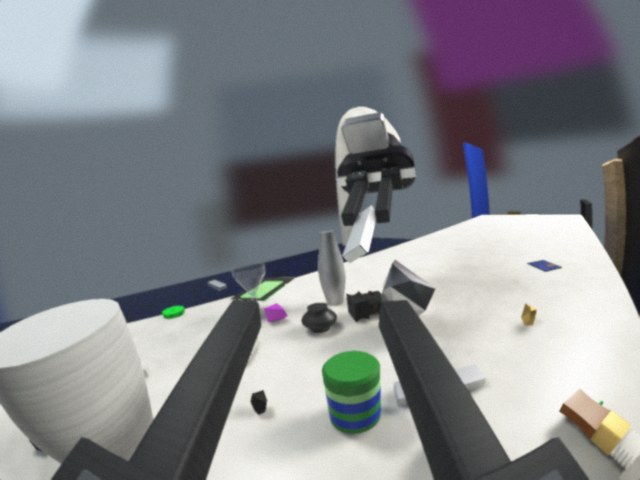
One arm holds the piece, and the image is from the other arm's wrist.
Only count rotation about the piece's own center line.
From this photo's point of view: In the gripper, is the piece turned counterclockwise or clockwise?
Counterclockwise
